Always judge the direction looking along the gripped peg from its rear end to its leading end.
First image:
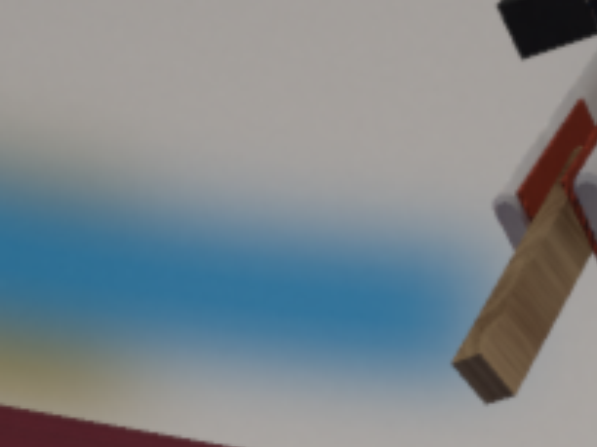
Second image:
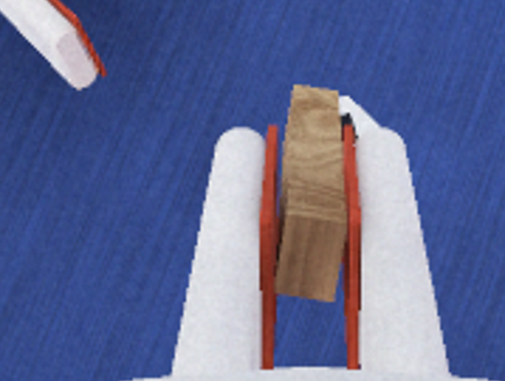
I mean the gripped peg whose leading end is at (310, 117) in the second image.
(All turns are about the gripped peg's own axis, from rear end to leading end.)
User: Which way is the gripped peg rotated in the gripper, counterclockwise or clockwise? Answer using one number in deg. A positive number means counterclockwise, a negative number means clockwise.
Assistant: -9.4
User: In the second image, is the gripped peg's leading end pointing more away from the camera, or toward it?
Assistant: away
